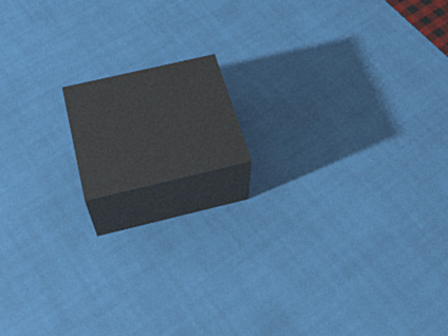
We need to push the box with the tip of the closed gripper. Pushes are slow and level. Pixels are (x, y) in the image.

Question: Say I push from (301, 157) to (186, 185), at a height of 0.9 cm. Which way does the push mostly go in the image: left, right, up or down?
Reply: left

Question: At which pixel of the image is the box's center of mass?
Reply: (156, 144)

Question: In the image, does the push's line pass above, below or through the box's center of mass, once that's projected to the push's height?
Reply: Below it

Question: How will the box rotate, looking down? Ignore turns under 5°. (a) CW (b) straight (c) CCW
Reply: a
